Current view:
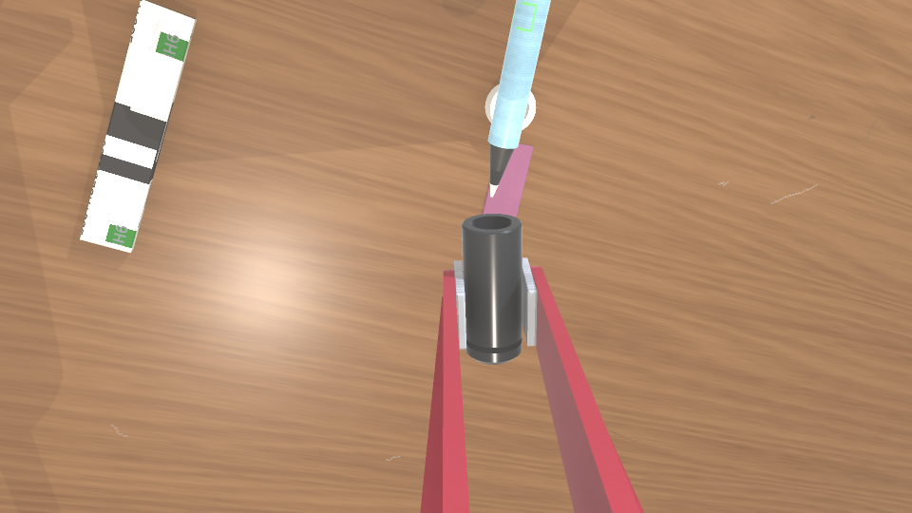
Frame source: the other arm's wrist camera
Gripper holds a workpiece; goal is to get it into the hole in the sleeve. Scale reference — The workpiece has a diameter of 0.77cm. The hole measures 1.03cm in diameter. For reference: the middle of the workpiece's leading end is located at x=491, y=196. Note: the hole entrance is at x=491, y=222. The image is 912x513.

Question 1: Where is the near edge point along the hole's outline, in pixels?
x=491, y=229
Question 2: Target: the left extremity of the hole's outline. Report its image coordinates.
x=470, y=222
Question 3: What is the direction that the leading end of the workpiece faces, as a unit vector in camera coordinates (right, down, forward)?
[-0.17, 0.87, 0.46]
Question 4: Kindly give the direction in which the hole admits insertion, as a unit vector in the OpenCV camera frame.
[0.04, 0.93, 0.37]
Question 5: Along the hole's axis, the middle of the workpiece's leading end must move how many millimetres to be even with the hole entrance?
2.6 mm
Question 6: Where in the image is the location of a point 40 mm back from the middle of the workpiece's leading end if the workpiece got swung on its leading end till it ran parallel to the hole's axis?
x=489, y=36
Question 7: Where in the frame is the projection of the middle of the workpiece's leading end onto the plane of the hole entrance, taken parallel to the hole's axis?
x=491, y=206
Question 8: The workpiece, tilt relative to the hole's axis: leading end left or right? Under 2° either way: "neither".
left
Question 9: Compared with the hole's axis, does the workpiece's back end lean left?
no
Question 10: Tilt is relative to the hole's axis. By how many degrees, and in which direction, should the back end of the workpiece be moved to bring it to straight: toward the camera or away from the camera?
5°, away from the camera
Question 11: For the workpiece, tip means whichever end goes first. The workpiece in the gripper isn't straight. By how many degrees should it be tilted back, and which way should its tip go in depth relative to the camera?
5°, tip toward the camera
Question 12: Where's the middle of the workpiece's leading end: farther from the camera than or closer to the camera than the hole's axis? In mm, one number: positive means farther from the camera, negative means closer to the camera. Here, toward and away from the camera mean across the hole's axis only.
13.3
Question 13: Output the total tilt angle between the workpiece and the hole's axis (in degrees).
13°
